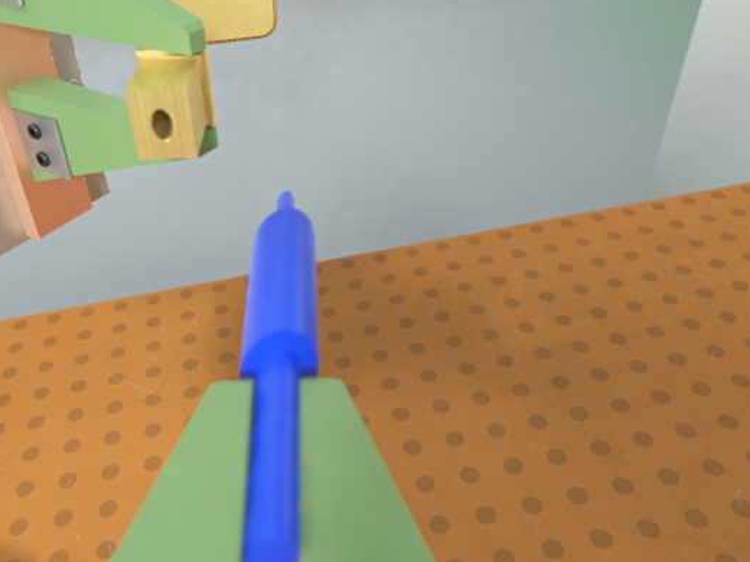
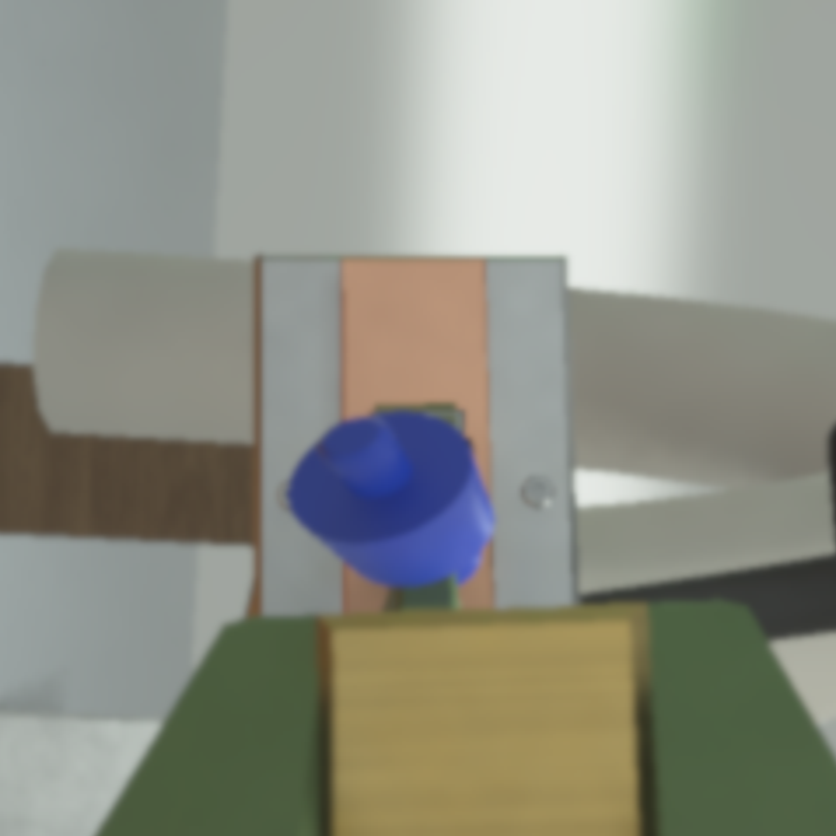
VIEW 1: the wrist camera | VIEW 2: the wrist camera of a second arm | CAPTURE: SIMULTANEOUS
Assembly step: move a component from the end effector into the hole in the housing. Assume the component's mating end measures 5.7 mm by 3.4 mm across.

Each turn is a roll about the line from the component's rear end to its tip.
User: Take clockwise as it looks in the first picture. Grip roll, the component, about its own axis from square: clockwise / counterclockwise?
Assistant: clockwise
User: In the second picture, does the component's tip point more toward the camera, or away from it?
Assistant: toward
